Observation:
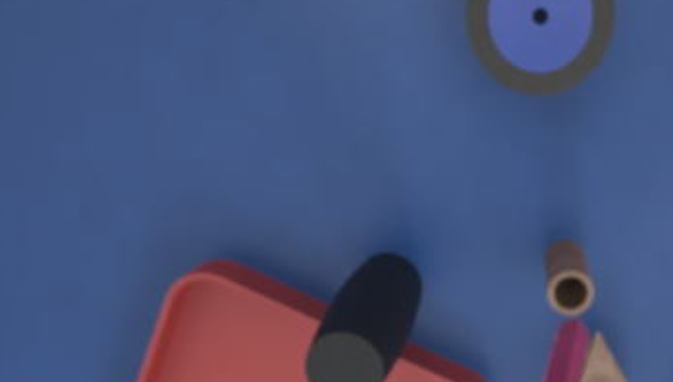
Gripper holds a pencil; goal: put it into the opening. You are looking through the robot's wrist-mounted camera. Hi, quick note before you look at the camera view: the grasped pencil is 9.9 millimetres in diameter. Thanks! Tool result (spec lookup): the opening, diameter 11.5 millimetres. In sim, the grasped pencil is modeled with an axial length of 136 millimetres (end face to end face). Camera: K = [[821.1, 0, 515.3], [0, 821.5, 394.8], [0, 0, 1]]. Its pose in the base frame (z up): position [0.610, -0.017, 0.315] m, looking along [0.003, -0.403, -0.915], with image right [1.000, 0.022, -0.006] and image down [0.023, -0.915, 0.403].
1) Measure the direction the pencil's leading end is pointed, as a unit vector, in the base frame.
[0.12, -0.02, -0.99]
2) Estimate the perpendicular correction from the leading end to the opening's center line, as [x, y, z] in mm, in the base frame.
[0.1, -0.8, 0.0]
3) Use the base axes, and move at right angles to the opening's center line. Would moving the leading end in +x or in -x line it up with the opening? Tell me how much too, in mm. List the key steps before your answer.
Move right ≈ -0.1 mm, along [0.97, 0.23, 0.00]
Move away from the camera ≈ 0.8 mm, along [0.23, -0.97, 0.00]
x: -0.1 × 0.97 + 0.8 × 0.23 = 0.1 mm
Answer: +x, 0.1 mm
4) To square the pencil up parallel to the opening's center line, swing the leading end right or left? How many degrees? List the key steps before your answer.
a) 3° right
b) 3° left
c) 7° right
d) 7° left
Leading end at x=575, y=318
50 mm back along its center line: x=563, y=375
If it were straight, that would be at x=587, y=381
The difference has a component of 23.1 px left
At about 4.0 px/mm, that's 23.1 / 4.0 = 5.8 mm
Its rear end leans asin(5.8 / 50) = 7° that way, so its leading end points right
Answer: d
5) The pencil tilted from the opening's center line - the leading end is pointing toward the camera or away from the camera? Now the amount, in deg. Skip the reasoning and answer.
Away, 3°
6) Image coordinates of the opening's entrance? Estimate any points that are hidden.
x=570, y=293
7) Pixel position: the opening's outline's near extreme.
x=567, y=277
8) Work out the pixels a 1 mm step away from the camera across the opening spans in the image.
2.8
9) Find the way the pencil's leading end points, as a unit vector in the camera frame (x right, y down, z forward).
[0.13, -0.37, 0.92]
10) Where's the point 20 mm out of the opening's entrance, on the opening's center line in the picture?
x=574, y=311
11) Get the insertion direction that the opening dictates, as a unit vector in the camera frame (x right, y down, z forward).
[0.01, -0.40, 0.92]
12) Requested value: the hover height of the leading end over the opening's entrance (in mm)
29.0 mm
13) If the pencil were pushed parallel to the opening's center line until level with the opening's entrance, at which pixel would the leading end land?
x=570, y=290
